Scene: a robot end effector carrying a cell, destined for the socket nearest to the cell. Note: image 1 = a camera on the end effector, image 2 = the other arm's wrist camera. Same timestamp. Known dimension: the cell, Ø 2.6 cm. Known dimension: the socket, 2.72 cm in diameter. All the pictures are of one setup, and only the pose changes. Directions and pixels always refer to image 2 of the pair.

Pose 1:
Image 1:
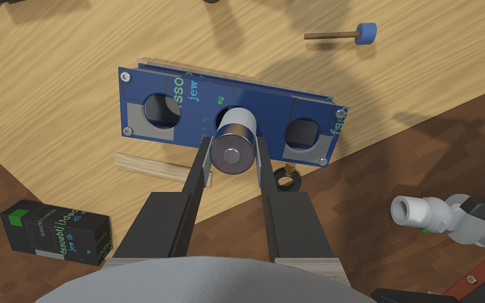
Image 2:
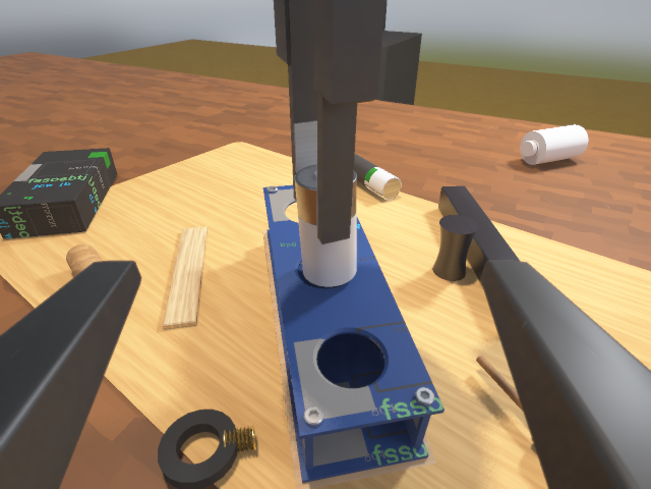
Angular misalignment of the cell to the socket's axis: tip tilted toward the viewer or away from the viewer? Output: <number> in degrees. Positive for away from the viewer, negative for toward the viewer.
-3
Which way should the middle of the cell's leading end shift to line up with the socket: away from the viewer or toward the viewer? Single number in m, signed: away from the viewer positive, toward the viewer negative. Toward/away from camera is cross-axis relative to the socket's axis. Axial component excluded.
0.0036
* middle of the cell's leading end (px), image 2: (329, 269)
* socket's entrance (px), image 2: (324, 267)

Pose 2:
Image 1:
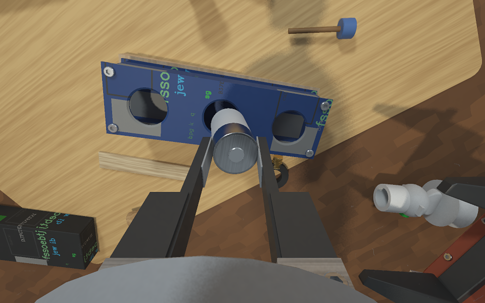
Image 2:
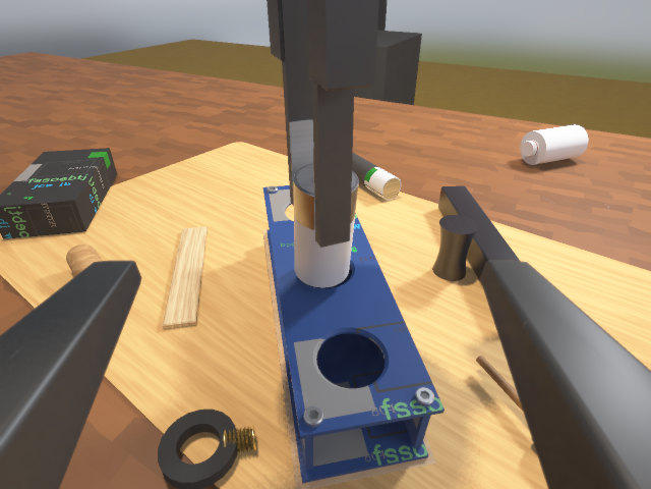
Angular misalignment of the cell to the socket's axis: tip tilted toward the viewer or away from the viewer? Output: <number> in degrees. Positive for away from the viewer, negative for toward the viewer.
4
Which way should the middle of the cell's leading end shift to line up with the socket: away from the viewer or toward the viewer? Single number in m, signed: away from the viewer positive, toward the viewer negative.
0.0060
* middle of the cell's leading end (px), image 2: (321, 267)
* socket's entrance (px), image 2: (324, 267)

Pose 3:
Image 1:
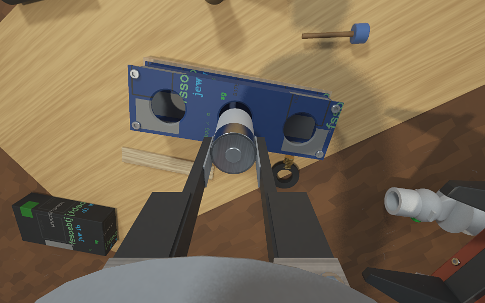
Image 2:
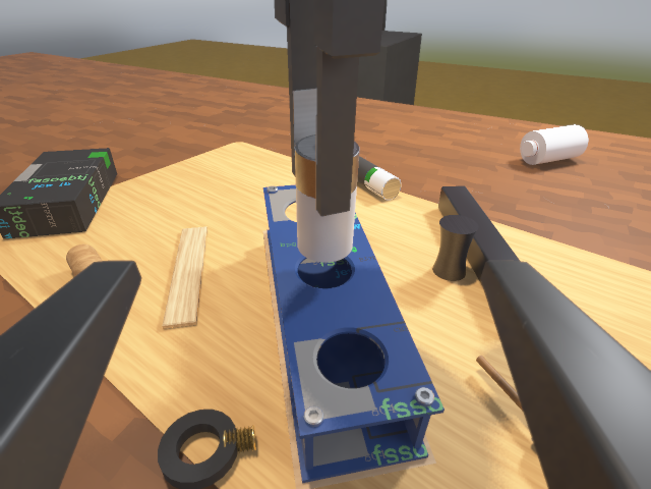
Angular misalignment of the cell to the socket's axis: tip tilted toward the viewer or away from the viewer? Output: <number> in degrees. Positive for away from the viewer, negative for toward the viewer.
0
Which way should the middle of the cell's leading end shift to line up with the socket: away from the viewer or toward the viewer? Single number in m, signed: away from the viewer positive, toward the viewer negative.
0.0004
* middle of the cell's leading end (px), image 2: (325, 245)
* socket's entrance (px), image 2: (324, 267)

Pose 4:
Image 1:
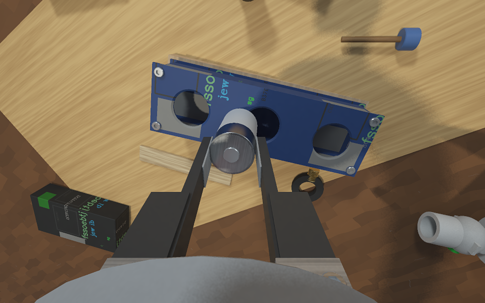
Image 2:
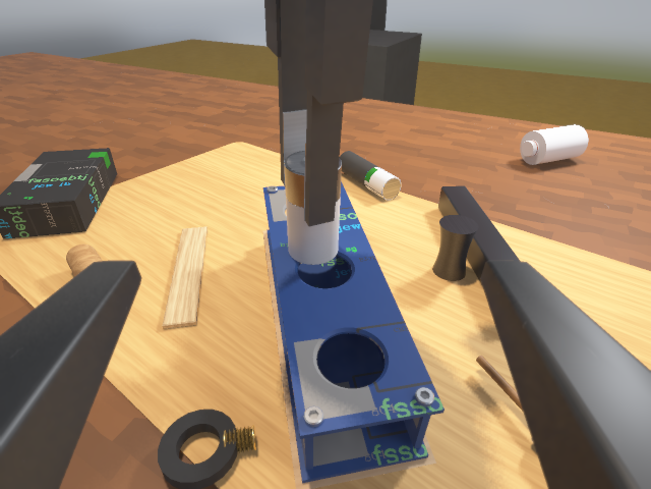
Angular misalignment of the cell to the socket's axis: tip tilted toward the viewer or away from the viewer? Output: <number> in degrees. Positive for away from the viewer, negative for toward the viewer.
0
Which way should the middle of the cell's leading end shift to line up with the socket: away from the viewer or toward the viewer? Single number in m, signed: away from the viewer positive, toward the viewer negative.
-0.0148
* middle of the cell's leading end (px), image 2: (313, 249)
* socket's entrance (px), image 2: (324, 267)

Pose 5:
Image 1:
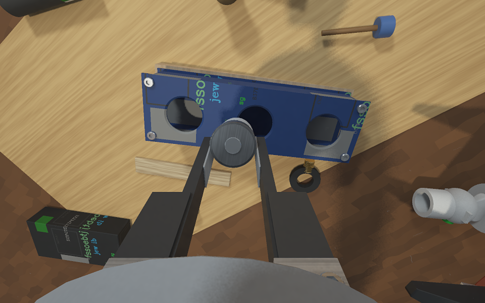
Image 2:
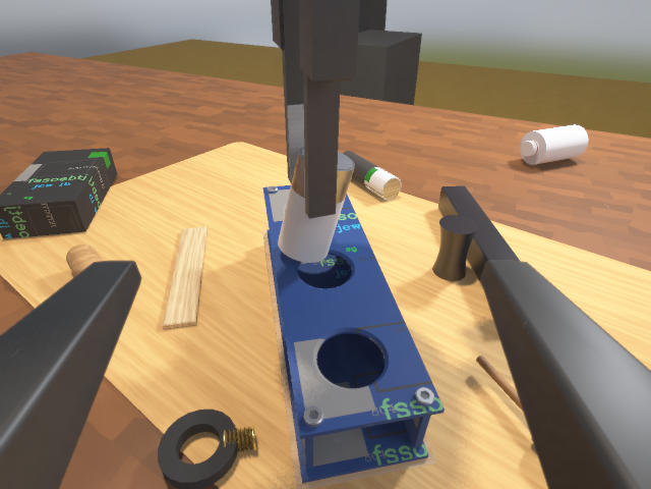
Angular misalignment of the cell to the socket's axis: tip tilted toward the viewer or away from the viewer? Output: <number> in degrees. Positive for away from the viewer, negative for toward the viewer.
-5
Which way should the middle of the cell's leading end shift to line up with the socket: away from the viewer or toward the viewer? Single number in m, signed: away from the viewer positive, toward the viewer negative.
-0.0117
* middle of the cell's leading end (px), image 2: (302, 247)
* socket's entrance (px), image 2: (324, 267)

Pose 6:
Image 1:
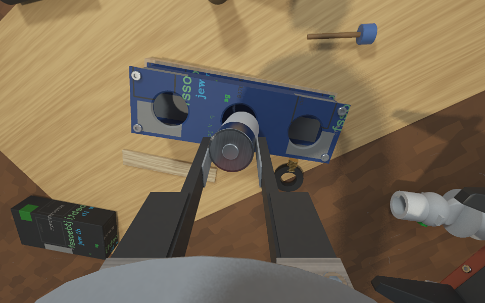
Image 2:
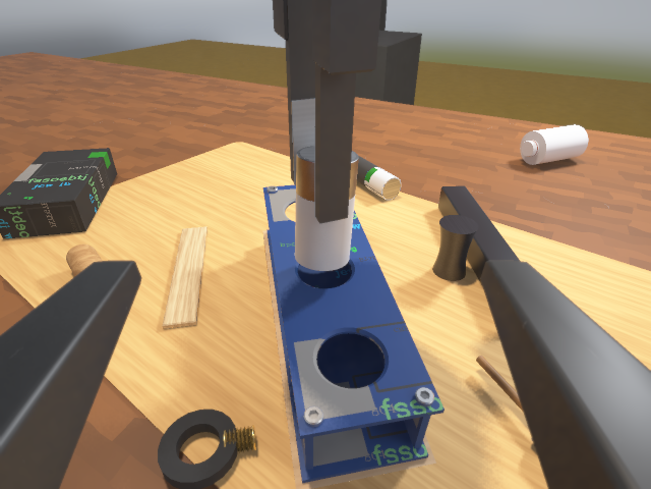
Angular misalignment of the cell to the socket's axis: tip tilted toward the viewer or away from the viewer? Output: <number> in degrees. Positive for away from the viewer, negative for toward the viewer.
-8
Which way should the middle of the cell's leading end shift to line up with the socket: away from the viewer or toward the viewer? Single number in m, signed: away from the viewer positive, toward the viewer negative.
0.0029
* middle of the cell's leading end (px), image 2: (322, 256)
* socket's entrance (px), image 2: (324, 267)
